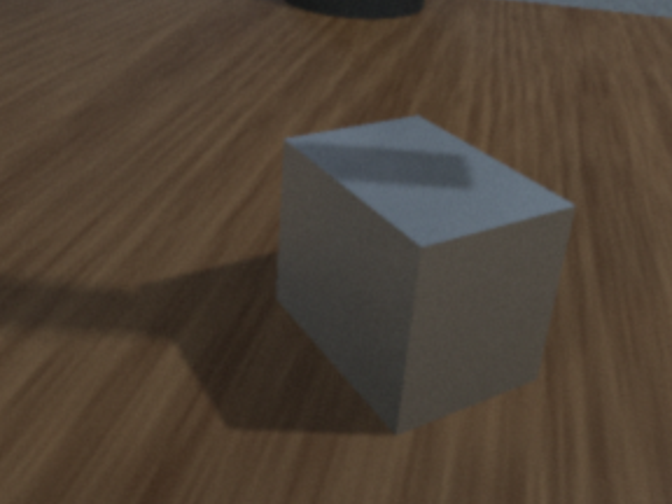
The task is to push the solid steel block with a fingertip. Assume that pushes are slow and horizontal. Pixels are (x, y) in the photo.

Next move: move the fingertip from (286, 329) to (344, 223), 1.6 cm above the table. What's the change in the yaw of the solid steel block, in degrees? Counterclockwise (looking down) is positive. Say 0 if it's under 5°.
-40

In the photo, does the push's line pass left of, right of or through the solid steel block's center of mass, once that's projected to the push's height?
Left of it
